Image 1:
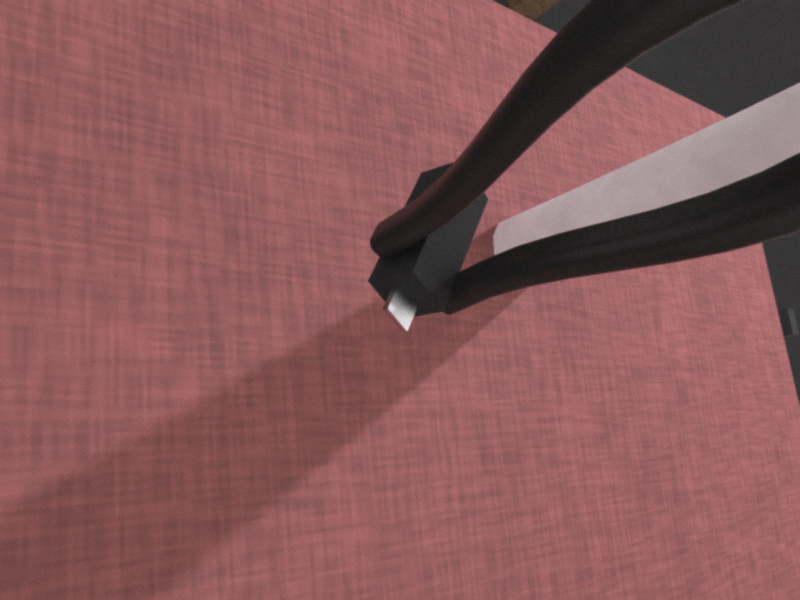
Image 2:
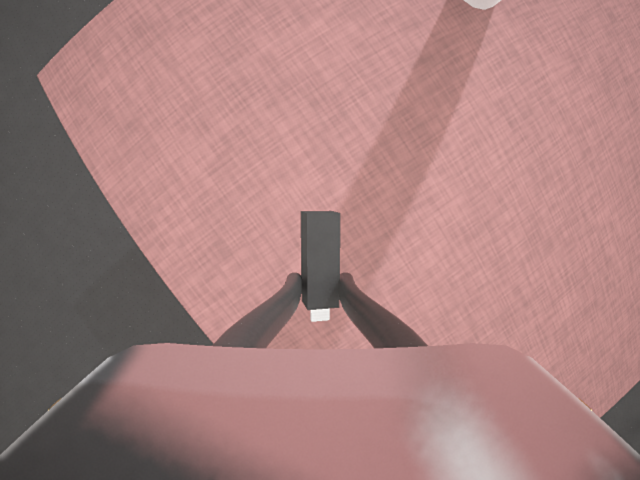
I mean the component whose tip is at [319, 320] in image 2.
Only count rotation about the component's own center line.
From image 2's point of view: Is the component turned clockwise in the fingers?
no
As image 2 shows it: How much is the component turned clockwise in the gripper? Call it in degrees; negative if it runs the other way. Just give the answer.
-14
